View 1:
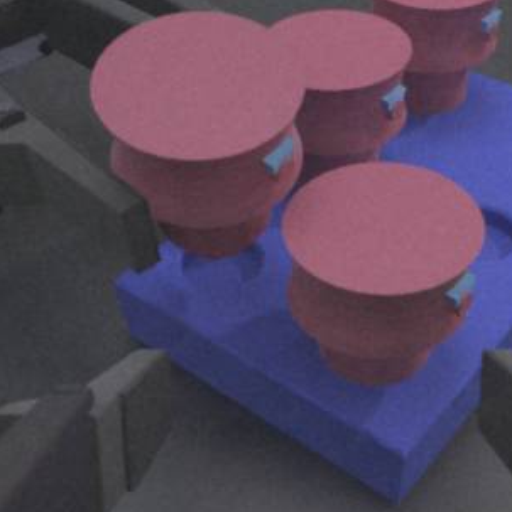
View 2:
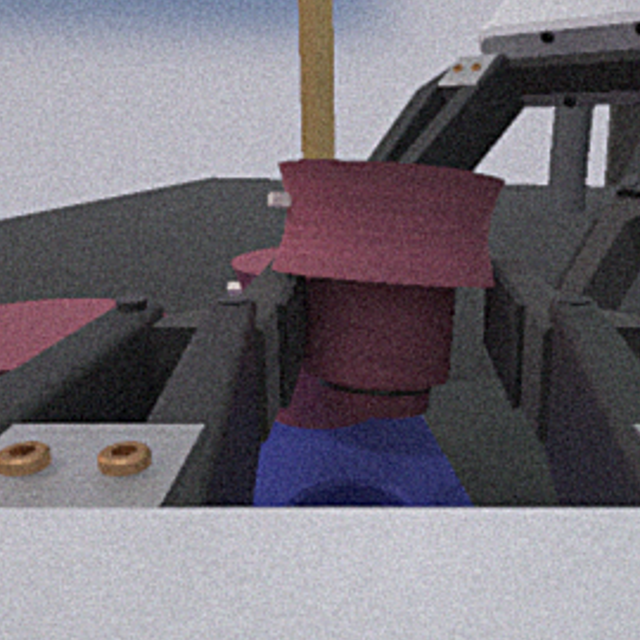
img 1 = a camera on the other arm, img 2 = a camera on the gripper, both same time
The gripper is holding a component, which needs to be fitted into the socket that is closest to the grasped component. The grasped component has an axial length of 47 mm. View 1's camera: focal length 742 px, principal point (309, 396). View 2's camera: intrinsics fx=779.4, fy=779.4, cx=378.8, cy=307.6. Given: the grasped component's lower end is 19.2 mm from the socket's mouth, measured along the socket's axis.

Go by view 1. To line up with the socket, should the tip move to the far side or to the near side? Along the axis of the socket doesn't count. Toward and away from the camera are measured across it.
Far side
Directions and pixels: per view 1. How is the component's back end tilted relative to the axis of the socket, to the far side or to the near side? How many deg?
Near side, 11°
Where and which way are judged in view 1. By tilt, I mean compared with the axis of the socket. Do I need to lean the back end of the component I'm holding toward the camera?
No.
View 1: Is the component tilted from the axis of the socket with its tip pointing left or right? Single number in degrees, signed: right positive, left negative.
-1
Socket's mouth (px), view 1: (220, 258)
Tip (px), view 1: (216, 226)
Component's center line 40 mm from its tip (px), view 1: (201, 107)
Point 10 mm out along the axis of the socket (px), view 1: (216, 232)
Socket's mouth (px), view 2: (350, 508)
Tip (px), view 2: (373, 405)
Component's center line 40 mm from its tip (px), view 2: (388, 209)
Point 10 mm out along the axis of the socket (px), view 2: (349, 463)
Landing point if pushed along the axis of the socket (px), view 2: (373, 490)
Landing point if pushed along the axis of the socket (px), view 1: (224, 279)
